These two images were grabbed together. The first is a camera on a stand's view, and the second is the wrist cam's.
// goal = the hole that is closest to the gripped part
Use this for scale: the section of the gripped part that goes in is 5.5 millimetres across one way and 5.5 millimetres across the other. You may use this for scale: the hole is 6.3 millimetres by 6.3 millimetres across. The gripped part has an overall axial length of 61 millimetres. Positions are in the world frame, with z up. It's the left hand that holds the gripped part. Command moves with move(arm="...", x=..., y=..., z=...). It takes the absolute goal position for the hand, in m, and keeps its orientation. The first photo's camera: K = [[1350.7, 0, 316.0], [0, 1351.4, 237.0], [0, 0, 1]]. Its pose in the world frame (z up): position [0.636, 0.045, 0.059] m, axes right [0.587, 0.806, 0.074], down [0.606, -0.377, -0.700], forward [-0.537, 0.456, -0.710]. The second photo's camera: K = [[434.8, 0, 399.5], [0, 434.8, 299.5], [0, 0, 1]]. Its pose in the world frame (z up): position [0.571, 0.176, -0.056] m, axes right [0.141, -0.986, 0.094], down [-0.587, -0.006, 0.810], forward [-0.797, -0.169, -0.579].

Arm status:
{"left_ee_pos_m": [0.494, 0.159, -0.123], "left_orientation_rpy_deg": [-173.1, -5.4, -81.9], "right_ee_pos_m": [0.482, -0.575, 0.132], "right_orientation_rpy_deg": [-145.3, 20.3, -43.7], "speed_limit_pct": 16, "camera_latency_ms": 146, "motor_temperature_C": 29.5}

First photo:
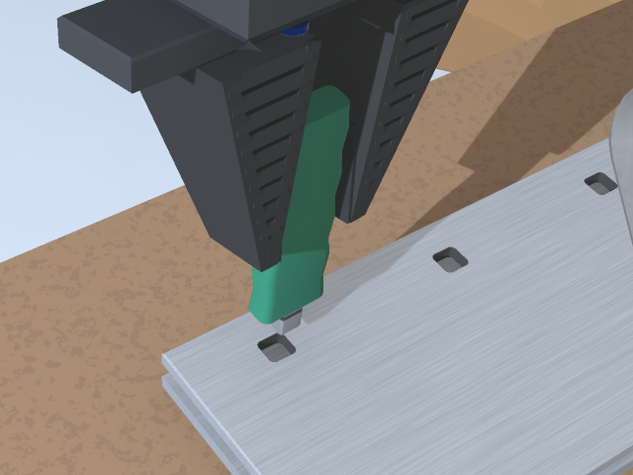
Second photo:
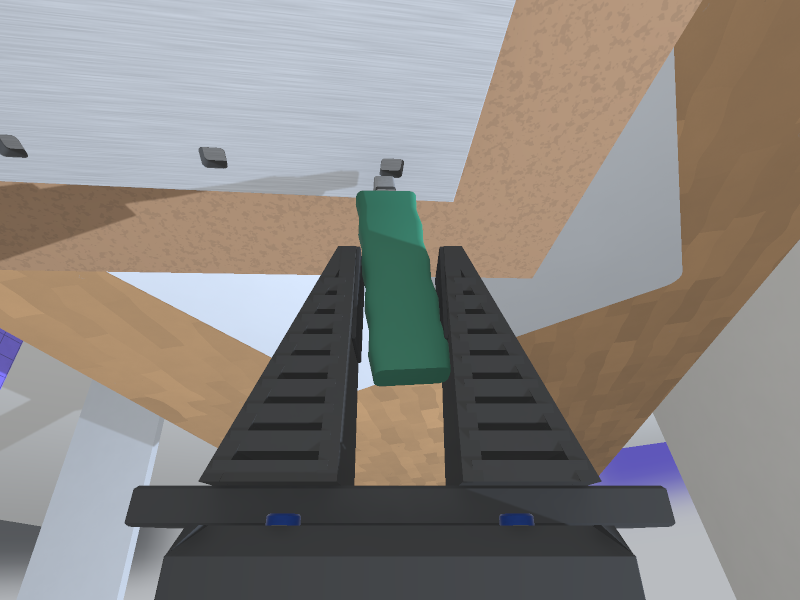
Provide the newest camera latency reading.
146 ms
